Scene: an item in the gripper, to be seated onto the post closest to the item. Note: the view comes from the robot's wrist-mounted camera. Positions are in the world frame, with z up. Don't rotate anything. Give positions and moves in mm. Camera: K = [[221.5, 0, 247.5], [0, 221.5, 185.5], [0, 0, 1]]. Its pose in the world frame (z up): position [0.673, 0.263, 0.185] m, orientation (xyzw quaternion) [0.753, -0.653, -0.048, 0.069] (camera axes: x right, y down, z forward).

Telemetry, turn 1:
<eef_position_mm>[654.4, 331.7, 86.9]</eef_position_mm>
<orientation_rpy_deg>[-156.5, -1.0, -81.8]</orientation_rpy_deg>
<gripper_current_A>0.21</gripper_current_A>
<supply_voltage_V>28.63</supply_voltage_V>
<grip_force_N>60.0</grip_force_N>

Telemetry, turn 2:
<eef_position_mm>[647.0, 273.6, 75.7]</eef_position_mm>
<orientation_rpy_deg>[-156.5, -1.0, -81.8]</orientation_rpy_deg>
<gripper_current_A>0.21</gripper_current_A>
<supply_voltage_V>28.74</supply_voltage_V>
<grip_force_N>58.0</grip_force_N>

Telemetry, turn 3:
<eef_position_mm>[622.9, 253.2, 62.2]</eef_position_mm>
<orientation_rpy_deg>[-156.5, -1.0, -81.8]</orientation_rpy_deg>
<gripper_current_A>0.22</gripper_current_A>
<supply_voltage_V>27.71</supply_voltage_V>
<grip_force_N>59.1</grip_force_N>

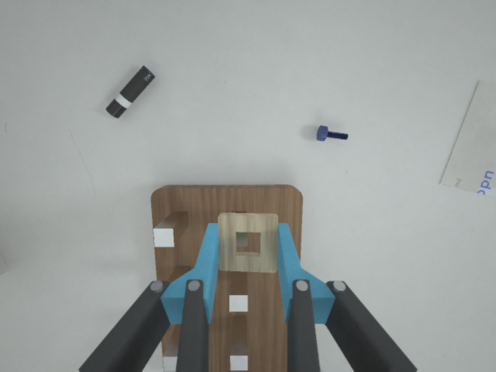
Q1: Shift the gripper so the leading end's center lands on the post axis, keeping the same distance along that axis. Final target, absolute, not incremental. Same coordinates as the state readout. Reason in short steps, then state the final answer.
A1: Now at [622.9, 253.2, 62.2]
Move by [-3.0, 5.9, 0.0]
x: 622.9 - 3.0 = 619.9
y: 253.2 + 5.9 = 259.1
z: 62.2 + 0.0 = 62.2
So: [619.9, 259.1, 62.2]
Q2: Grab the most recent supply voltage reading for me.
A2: 27.71 V
